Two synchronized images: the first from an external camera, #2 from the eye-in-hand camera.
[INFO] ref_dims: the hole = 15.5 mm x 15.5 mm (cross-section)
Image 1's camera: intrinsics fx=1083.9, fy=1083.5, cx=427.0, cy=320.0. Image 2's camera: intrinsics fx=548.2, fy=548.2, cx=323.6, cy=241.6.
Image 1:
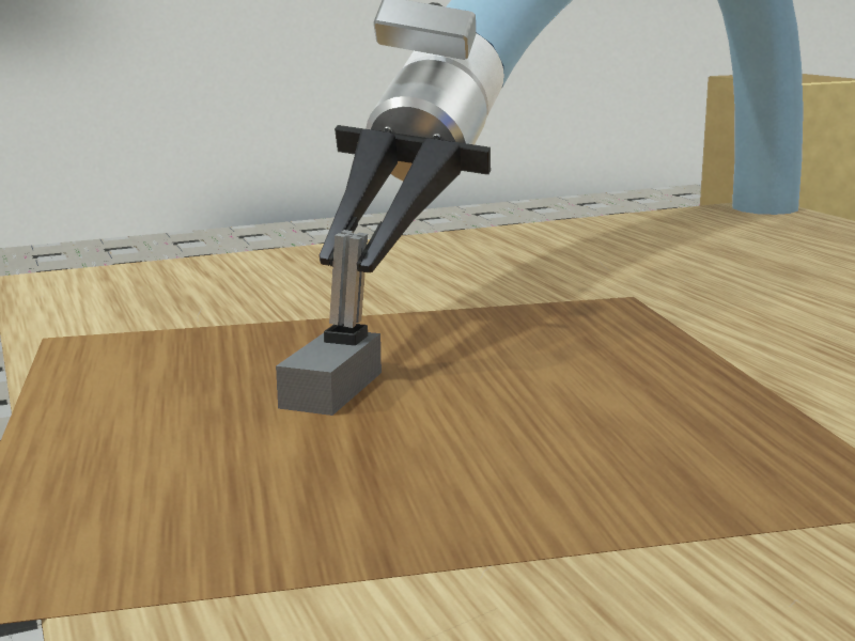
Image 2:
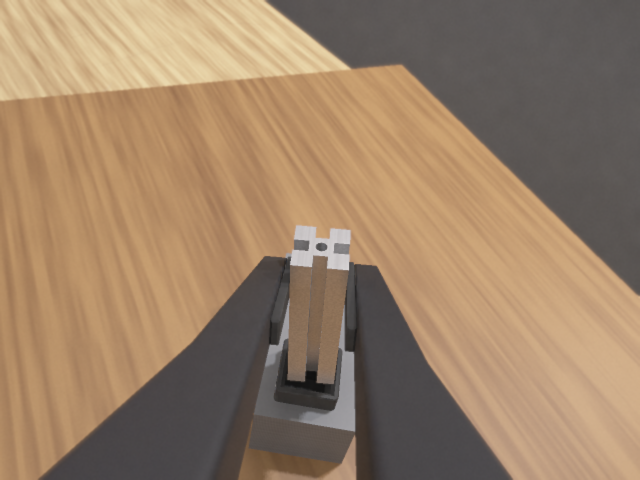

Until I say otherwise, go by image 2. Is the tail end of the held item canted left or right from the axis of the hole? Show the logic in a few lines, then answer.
Tip at (312, 362)
50 mm back along its center line: (320, 259)
If it were straight, that would be at (340, 262)
The difference has a component of 19.7 px left
At about 3.7 px/mm, that's 19.7 / 3.7 = 5.3 mm
Its tail end leans asin(5.3 / 50) = 6° that way, so its tip points right
So: Left
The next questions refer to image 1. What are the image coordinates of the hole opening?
(345, 327)
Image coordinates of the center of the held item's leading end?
(345, 322)
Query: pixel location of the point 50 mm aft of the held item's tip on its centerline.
(351, 242)
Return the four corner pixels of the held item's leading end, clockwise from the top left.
(329, 323), (338, 316), (361, 320), (352, 328)
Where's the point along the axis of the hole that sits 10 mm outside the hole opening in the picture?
(345, 312)
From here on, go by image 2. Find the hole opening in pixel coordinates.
(310, 368)
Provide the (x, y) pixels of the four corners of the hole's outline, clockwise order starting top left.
(291, 345), (334, 352), (330, 392), (284, 384)
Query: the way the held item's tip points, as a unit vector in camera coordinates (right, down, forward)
[-0.06, 0.71, 0.70]
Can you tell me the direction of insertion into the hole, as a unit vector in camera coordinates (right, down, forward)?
[-0.16, 0.69, 0.70]
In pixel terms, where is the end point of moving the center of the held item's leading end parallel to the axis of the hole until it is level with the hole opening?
(310, 368)
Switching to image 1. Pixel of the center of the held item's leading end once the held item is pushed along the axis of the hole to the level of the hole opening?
(345, 327)
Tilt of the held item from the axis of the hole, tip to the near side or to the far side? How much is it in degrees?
Far side, 3 degrees
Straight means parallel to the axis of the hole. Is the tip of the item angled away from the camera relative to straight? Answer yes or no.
yes
